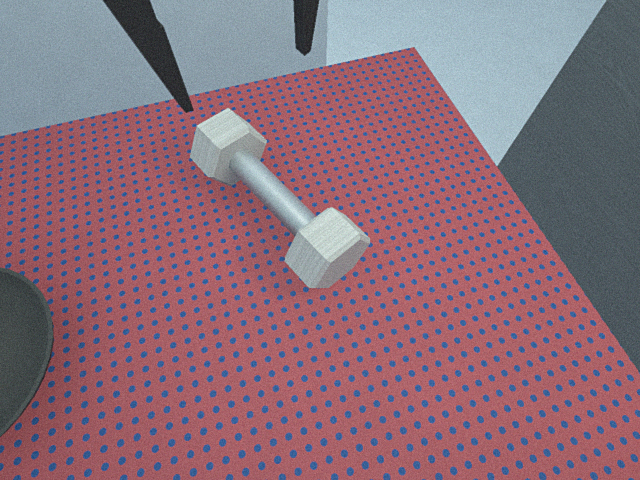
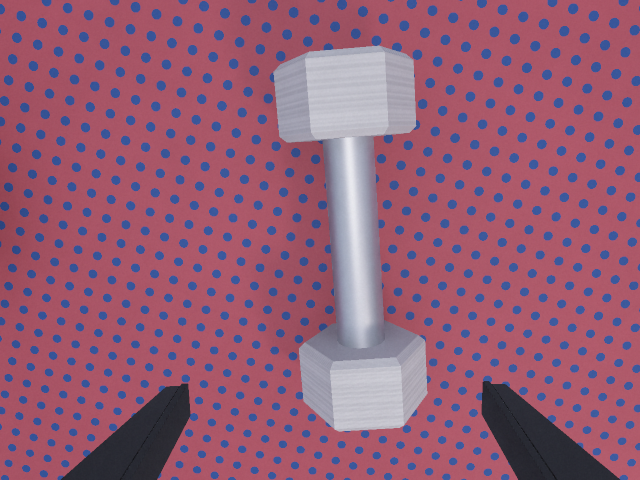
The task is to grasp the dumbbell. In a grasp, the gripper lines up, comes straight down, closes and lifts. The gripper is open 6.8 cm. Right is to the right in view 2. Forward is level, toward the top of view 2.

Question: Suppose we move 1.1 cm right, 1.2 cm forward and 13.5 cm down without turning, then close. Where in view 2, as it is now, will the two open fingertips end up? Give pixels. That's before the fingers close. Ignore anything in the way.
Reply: (286, 240) and (424, 239)

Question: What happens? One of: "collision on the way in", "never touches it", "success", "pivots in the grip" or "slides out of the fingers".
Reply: success

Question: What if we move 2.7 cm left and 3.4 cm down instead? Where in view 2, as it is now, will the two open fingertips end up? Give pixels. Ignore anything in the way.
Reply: (131, 342) and (356, 340)

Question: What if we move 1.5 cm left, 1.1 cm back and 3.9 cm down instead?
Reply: (179, 369) and (395, 368)

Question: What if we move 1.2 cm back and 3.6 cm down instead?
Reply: (224, 377) and (444, 375)
